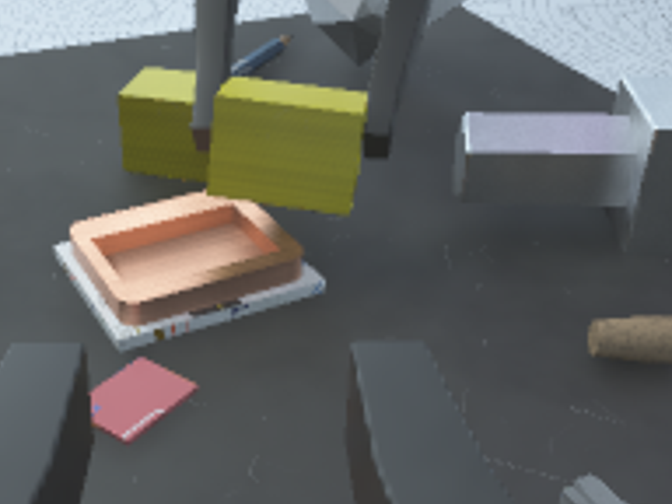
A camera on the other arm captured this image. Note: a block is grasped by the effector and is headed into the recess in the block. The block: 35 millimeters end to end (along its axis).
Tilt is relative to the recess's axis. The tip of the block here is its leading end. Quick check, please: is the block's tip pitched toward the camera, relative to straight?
Yes

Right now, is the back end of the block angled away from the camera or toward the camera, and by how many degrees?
Away from the camera, 9 degrees

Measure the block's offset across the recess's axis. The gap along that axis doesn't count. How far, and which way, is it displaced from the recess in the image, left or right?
35.2 mm right

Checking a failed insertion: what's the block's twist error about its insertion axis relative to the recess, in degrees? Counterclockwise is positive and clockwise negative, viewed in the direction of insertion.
-37°

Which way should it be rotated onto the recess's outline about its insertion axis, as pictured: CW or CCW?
CCW

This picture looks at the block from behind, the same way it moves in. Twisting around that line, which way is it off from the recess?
Clockwise.

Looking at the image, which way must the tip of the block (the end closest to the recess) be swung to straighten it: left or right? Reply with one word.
right

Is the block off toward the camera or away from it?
away
